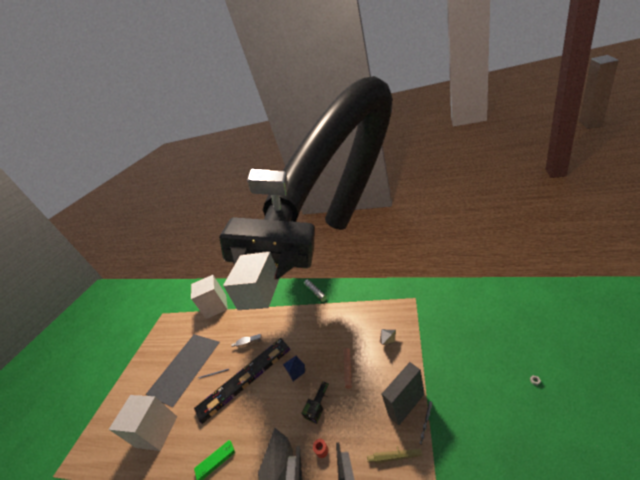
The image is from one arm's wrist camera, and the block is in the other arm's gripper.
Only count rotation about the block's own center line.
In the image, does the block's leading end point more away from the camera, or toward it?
toward

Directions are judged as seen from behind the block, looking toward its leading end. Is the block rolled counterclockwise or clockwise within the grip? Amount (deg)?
clockwise, 17°

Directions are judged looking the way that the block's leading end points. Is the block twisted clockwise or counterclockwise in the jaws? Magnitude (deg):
clockwise, 17°

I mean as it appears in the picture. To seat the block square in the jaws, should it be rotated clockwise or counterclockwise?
clockwise
